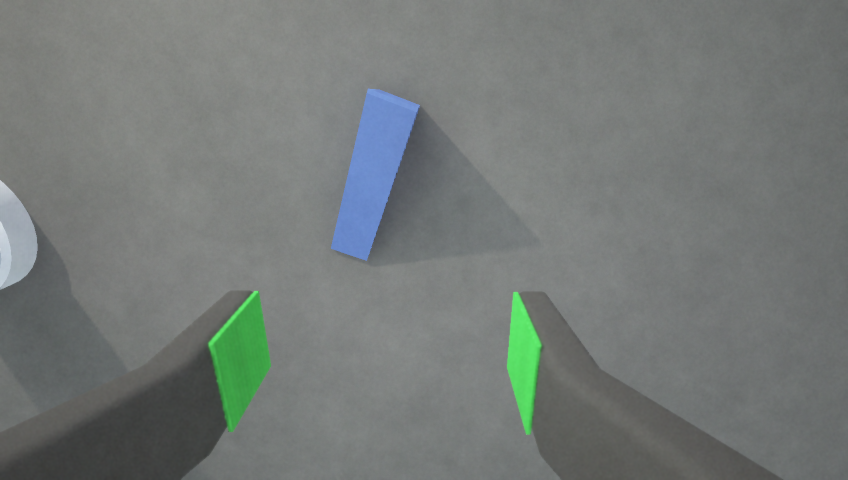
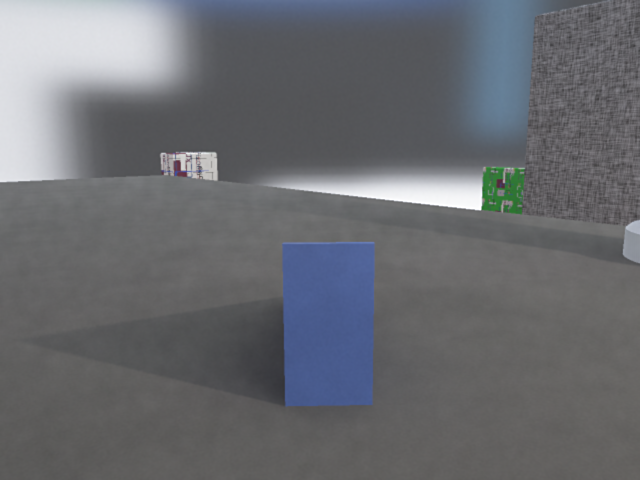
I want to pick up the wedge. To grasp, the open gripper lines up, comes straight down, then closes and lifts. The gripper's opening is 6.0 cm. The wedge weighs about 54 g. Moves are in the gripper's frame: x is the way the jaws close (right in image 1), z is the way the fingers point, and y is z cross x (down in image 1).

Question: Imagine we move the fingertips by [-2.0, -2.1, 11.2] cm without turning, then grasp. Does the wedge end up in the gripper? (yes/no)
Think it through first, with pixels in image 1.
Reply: Open fingertips: [307, 165] and [428, 165]
Their height above the table: 4.1 cm
Way in: clear.
Between the pads: nothing. They close 0.2 cm short of it.
Answer: no
